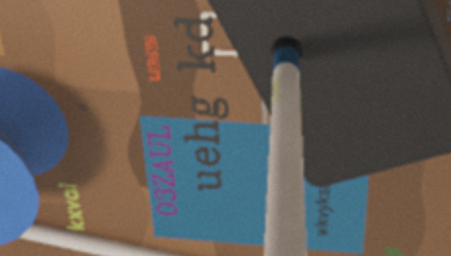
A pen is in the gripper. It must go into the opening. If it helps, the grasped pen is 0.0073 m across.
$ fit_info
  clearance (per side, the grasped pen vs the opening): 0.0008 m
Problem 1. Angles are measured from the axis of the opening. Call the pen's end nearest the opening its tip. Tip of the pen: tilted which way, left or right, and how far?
4° to the left
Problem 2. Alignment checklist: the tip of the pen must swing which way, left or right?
right
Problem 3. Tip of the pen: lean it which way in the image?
Right
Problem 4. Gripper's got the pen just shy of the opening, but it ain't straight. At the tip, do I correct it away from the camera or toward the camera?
Toward
